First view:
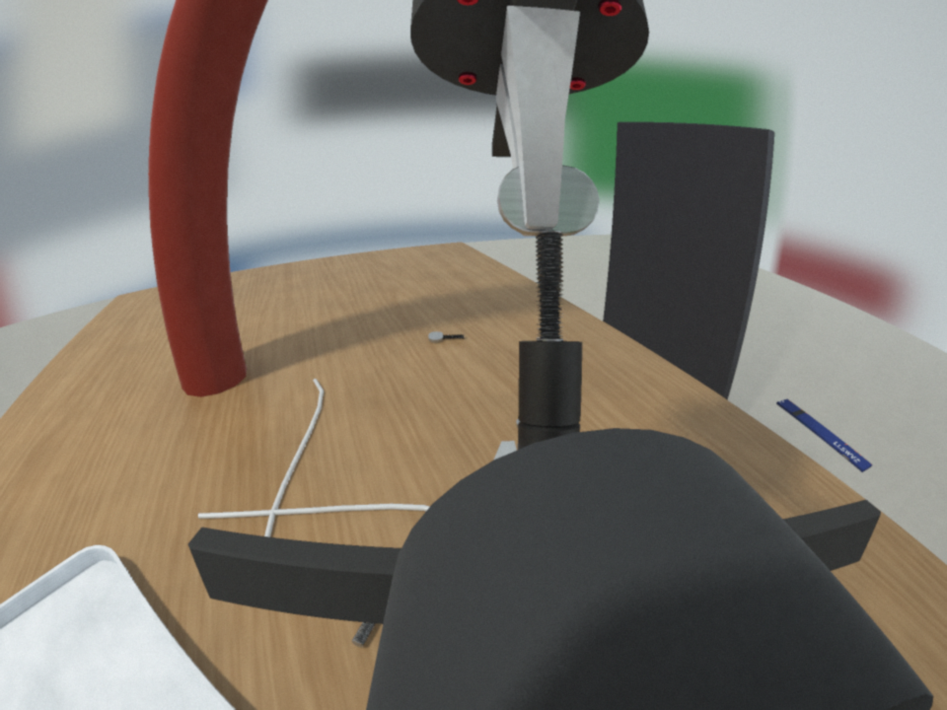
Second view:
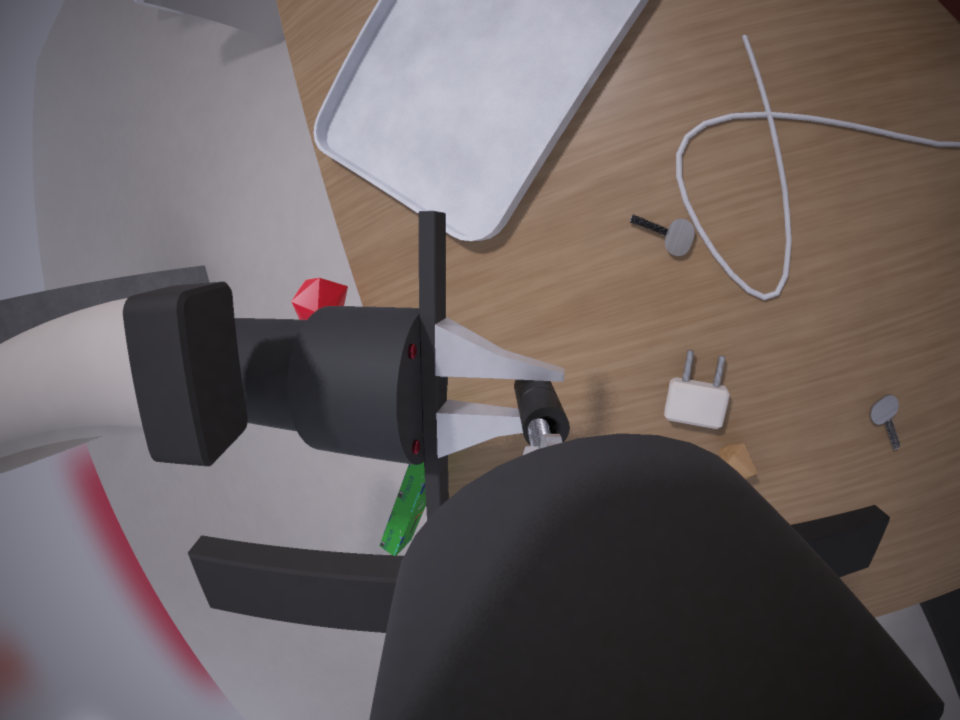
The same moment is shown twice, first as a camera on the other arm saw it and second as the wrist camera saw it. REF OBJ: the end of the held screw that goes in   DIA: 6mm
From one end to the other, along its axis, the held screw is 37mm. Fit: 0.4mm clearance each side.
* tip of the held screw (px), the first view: (549, 340)
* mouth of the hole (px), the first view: (550, 341)
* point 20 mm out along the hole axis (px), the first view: (550, 248)
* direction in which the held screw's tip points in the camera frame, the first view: [0.00, 1.00, 0.09]
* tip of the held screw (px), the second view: (538, 427)
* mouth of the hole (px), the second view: (546, 429)
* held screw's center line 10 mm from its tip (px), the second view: (541, 442)
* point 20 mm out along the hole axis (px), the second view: (556, 461)
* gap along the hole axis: 0 mm
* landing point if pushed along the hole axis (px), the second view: (538, 427)
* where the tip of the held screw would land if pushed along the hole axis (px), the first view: (549, 341)
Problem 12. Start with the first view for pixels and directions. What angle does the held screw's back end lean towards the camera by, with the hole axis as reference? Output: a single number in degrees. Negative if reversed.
1
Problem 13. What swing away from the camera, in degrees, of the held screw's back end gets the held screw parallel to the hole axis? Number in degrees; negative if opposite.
1
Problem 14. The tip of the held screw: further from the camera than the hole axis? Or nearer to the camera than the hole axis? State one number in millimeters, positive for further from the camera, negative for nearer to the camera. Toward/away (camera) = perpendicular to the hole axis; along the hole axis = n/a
-3
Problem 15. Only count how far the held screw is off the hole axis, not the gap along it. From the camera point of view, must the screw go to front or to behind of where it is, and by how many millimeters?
To behind, 3 mm
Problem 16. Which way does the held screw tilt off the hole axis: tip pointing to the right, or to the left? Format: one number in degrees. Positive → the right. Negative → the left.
0
